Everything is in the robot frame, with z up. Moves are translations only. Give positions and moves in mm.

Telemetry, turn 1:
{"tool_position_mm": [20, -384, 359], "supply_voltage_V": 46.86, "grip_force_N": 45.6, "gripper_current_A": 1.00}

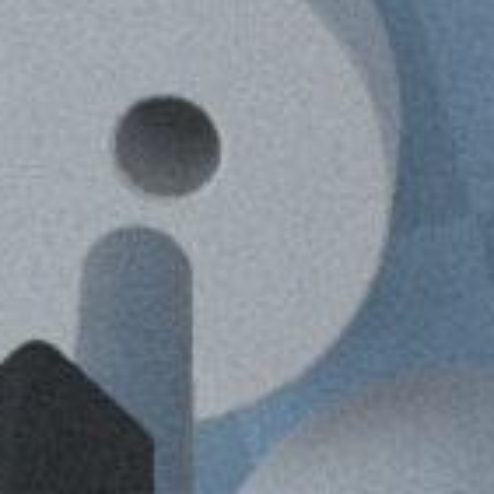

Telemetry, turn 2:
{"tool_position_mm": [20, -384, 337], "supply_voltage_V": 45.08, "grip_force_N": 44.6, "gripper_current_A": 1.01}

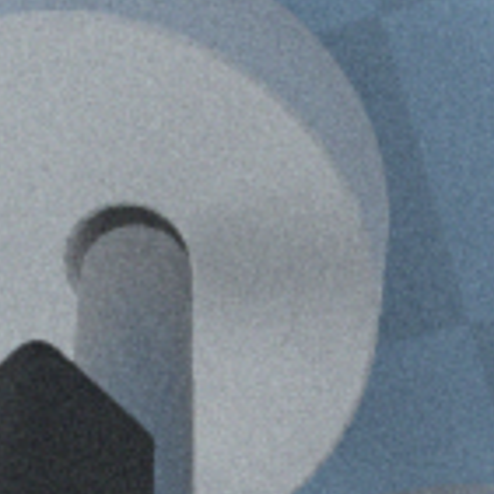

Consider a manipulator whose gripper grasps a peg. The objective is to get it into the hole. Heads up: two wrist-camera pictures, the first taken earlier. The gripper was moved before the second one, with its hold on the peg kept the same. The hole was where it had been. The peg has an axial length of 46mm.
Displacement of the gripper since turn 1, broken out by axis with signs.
[0, 0, -22]
